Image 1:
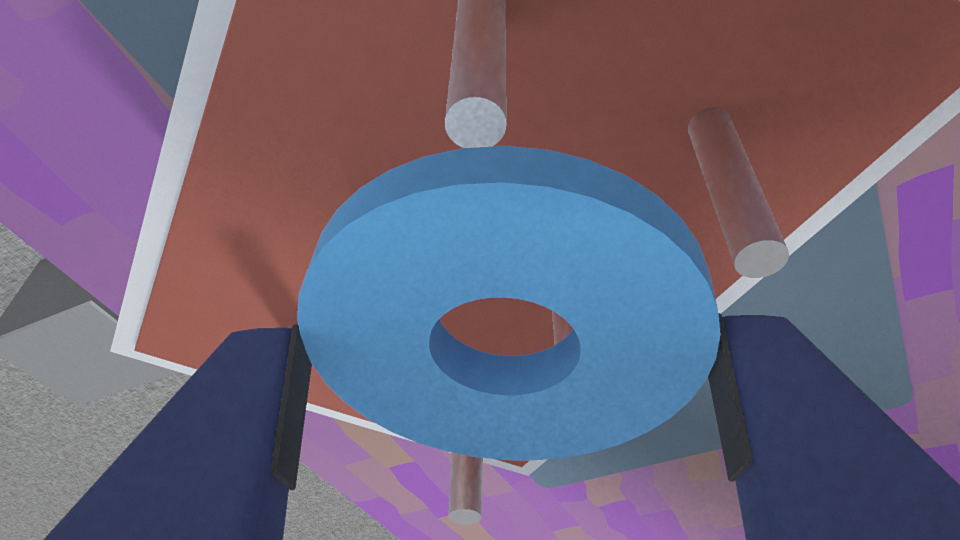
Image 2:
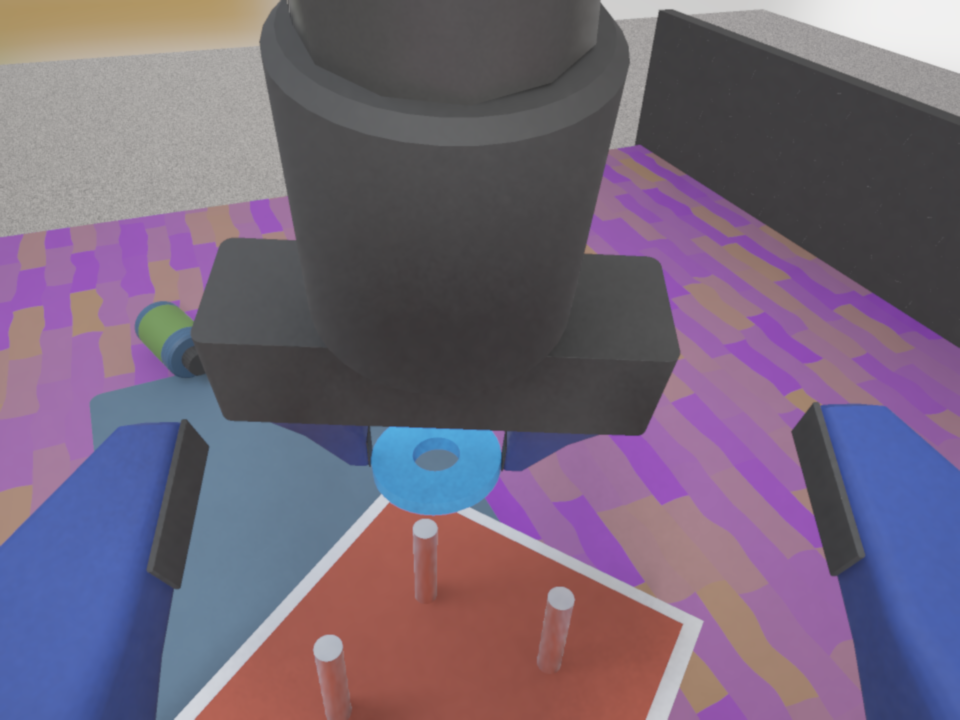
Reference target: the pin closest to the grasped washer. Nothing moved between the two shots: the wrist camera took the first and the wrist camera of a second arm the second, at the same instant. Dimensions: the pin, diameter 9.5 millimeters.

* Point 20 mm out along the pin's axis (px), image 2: [424, 494]
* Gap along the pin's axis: 37 mm
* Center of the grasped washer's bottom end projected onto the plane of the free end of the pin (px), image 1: [505, 132]
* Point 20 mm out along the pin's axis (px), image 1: [471, 207]
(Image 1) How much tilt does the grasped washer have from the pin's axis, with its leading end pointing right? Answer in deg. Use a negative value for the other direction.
+3
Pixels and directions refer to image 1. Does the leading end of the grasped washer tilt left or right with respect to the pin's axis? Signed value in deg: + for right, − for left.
+3
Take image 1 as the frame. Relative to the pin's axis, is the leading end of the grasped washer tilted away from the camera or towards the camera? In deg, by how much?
1° away
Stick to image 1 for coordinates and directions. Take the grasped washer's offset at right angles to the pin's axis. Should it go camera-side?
Yes.
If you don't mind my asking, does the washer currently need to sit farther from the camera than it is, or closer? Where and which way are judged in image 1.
closer
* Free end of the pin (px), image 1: [475, 124]
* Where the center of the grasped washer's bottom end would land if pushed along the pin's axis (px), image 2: [436, 532]
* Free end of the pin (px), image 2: [425, 528]
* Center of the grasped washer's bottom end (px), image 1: [506, 310]
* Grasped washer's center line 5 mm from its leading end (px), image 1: [504, 343]
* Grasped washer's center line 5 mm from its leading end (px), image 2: [436, 455]
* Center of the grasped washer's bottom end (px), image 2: [437, 465]
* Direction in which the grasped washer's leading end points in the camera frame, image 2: [0.02, 0.80, 0.60]
